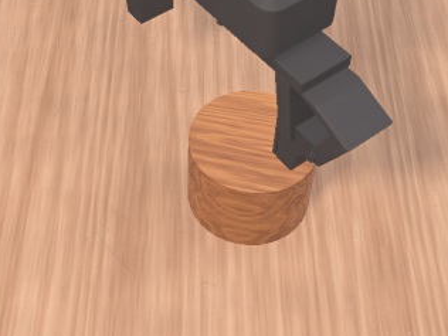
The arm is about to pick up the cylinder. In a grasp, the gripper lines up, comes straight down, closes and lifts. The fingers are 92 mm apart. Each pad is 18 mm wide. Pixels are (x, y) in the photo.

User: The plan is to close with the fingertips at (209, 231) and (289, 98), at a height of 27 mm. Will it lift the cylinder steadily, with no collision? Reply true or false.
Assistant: true
